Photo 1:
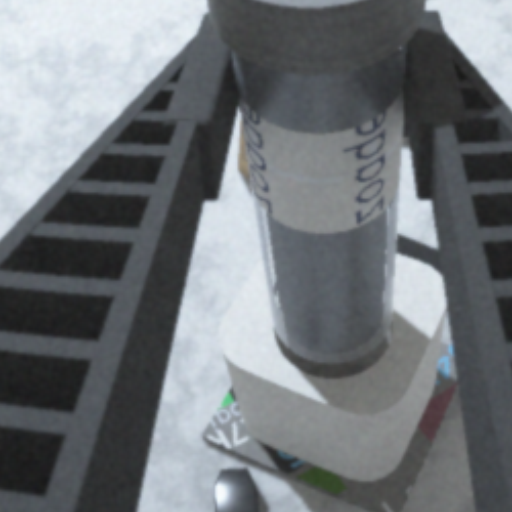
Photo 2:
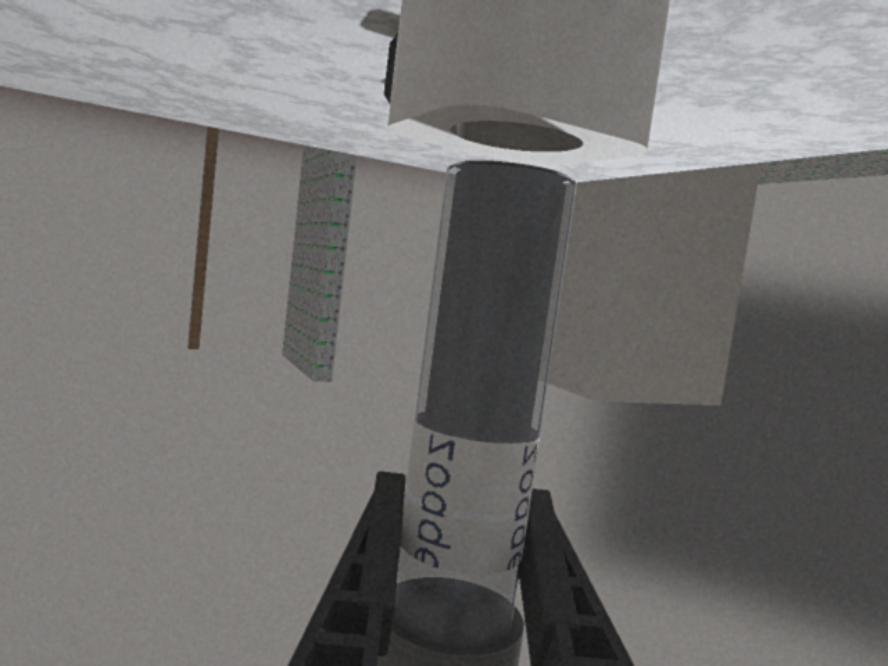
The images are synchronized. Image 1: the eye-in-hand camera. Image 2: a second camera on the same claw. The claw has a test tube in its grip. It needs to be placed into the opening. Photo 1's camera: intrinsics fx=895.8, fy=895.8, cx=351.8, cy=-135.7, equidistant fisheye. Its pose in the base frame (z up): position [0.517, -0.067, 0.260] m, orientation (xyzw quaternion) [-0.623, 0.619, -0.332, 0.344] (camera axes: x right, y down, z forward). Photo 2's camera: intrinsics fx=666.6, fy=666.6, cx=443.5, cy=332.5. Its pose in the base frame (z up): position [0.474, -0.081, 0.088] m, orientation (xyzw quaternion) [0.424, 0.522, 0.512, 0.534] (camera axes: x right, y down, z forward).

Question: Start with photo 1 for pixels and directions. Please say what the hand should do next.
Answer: It's lined up and straight, so push it straight in.
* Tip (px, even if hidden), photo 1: (332, 312)
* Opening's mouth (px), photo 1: (333, 326)
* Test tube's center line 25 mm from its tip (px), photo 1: (329, 259)
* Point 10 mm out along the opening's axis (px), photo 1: (332, 307)
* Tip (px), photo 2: (511, 172)
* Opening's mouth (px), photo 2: (516, 137)
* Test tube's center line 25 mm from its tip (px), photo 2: (496, 285)
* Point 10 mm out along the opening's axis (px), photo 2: (510, 184)
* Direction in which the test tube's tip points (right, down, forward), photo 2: [0.13, -0.99, -0.10]
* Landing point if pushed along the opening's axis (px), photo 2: (516, 137)
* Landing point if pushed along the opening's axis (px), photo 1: (333, 326)
